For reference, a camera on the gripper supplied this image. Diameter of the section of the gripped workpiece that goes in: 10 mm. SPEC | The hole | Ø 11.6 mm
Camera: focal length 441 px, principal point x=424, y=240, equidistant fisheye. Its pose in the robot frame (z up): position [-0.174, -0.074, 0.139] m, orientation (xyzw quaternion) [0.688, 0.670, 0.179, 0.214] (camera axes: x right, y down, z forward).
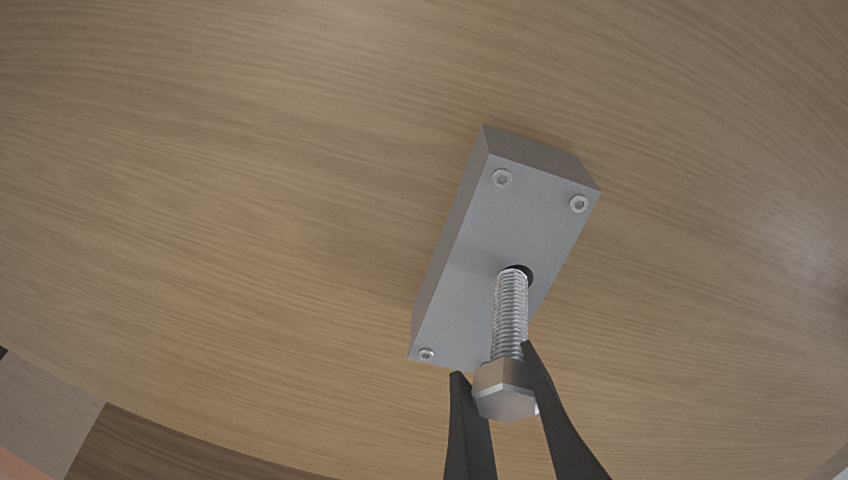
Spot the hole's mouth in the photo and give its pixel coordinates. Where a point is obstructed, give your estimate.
x=515, y=279
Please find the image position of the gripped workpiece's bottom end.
x=511, y=279
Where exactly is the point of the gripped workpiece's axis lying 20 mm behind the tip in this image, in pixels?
x=510, y=327
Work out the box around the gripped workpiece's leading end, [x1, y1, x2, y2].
[496, 267, 527, 291]
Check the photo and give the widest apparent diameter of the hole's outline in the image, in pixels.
36
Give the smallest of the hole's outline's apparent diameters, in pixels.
28
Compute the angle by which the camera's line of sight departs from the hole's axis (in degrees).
38
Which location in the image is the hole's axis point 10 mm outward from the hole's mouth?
x=520, y=299
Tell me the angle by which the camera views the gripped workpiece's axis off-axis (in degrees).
41
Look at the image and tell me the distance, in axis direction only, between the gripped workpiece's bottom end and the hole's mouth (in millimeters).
3.2
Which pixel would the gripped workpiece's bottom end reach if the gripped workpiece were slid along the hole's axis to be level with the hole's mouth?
x=510, y=273
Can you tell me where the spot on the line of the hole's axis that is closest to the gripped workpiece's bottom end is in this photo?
x=517, y=285
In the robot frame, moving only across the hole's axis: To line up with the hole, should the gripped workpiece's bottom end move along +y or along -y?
+y
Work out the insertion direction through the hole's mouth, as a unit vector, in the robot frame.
[0.00, 0.00, -1.00]
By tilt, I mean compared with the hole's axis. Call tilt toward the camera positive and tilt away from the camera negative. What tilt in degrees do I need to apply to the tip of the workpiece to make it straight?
-2°
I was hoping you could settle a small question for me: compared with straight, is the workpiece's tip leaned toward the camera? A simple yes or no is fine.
Yes
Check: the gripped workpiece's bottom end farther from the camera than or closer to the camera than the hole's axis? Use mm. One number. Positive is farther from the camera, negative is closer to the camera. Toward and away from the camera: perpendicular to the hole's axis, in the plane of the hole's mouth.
-2.6
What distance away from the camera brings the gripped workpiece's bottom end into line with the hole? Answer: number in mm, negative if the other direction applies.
2.6
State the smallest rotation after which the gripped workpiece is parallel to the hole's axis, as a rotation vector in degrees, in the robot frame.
[-8, -4, 0]
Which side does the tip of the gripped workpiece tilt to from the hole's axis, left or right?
right
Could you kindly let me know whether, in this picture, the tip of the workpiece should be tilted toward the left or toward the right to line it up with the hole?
The tip should be tilted toward the left.
